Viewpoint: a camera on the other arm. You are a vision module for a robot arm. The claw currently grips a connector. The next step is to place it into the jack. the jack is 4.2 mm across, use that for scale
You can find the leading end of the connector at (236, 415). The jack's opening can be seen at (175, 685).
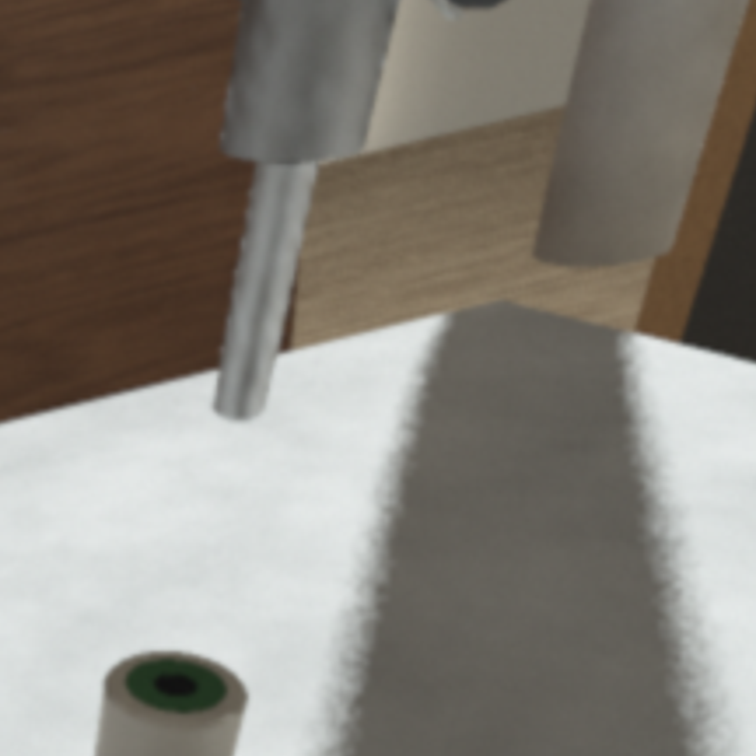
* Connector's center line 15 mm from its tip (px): (280, 198)
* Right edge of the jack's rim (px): (198, 688)
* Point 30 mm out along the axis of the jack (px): (237, 351)
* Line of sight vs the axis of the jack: 58 deg
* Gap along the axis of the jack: 25.0 mm
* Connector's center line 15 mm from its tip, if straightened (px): (279, 195)
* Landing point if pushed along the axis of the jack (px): (185, 680)

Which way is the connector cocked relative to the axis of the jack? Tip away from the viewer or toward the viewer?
Away

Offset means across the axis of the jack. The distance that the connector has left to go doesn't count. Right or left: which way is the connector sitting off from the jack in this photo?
right

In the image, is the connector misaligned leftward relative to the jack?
No
